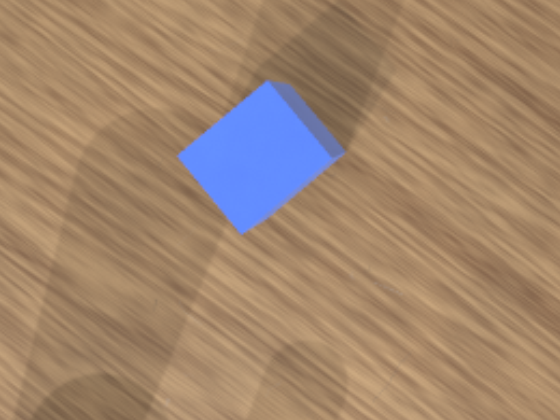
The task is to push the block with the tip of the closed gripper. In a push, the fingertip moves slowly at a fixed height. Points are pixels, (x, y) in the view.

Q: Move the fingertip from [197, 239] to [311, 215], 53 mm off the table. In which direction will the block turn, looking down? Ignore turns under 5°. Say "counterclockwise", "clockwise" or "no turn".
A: counterclockwise
